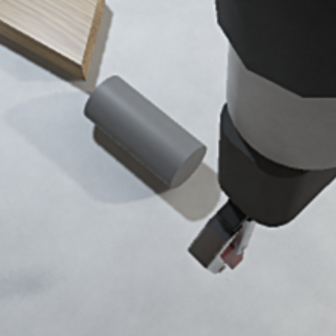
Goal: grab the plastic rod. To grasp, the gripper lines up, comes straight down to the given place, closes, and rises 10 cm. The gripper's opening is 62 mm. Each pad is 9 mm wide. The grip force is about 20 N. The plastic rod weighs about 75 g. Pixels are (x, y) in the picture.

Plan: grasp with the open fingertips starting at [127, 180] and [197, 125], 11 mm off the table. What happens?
It's held firmly, and lifts cleanly.
